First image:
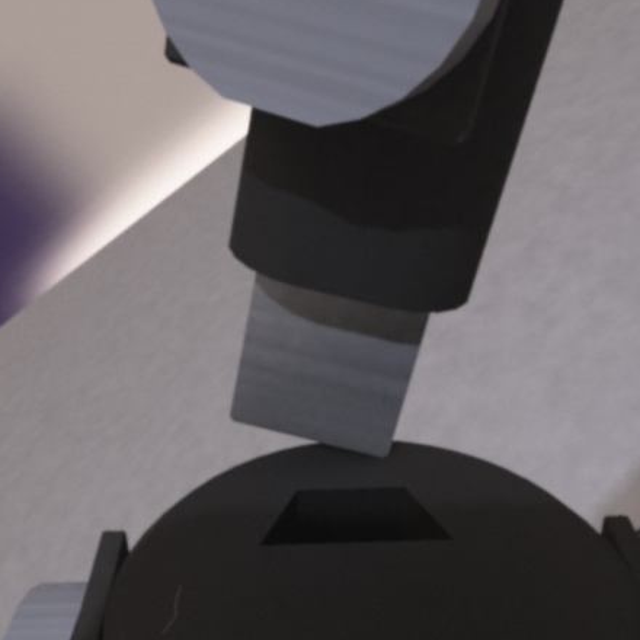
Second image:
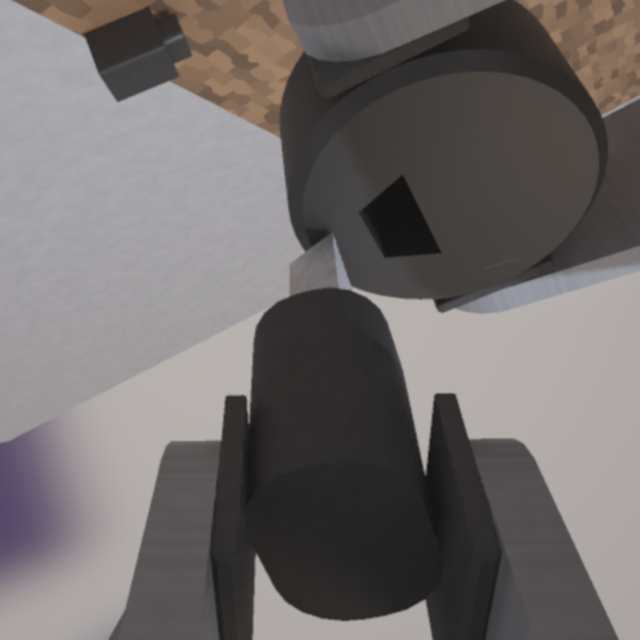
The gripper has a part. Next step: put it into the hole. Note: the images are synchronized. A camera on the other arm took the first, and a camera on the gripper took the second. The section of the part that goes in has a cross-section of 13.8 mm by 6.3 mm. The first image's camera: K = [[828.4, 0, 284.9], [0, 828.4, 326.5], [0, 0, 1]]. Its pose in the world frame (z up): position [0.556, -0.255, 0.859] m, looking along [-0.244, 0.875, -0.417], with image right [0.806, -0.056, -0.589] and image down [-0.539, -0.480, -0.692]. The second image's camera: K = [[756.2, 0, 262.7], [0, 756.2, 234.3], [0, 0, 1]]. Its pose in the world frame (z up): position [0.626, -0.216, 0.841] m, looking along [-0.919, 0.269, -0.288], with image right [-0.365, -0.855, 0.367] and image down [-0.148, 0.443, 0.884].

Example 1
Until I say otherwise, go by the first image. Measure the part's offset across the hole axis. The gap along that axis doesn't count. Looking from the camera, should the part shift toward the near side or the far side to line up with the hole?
Near side
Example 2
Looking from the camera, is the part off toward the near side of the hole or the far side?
Far side
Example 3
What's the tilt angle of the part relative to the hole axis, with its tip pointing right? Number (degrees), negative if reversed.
-13
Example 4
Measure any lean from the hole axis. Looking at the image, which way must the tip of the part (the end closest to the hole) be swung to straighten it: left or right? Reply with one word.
right
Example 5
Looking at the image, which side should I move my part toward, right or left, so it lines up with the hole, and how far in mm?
Right, 3 mm
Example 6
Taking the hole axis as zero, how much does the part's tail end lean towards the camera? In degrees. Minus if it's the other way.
2
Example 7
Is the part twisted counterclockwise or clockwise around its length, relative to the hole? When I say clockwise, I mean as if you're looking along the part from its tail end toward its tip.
clockwise
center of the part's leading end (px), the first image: (311, 420)
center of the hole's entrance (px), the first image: (353, 514)
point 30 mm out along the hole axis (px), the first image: (349, 121)
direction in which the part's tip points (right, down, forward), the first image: [-0.18, 0.87, 0.46]
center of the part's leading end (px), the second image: (323, 282)
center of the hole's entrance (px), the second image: (397, 225)
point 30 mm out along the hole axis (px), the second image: (456, 446)
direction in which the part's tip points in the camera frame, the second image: [0.02, -0.50, 0.86]
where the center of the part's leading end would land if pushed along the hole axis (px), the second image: (322, 273)
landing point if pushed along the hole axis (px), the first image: (312, 436)
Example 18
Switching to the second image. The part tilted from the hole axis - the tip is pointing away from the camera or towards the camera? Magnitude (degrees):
13° away
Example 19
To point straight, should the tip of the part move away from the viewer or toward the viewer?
toward
